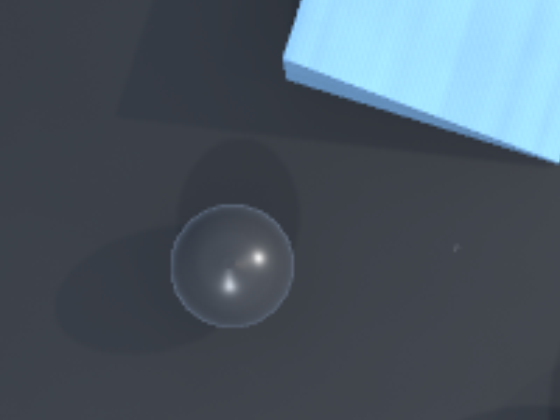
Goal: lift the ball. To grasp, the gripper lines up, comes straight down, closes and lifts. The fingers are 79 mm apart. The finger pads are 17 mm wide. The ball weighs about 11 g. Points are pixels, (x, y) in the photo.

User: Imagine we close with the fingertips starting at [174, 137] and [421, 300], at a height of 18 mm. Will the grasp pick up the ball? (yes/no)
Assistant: no
